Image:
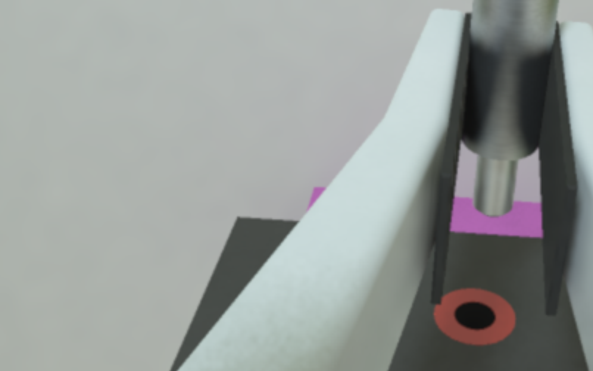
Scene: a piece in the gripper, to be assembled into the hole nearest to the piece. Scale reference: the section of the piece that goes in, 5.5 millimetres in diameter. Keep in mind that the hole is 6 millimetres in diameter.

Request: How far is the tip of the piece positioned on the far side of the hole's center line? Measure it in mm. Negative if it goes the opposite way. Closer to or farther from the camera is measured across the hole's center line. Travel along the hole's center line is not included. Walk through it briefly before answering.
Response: Leading end at x=492, y=208, hole at x=474, y=315
Gap along the axis ≈ 17.4 mm
Pushed straight in, it lands at x=479, y=309
Its miss has a component of 6.9 px away from the camera
Scale that way ≈ 4.7 px/mm
Offset = 6.9 / 4.7 = 1.5 mm
=> 1.5
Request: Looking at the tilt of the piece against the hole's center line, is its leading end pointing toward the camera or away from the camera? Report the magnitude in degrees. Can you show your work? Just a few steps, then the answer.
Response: Leading end at x=492, y=208
20 mm back along its center line: x=507, y=77
If it were straight, that would be at x=508, y=74
The difference has a component of 2.7 px toward the camera
At about 3.25 px/mm, that's 2.7 / 3.25 = 0.8 mm
Its rear end leans asin(0.8 / 20) = 2° that way, so its leading end points away from the camera
=> Away, 2°
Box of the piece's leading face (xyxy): [478, 200, 506, 217]
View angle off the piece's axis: 54°
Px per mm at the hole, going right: 7.0
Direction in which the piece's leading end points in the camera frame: [-0.08, 0.89, 0.45]
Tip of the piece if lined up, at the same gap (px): x=487, y=214
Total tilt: 2°
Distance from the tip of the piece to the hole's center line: 1.6 mm
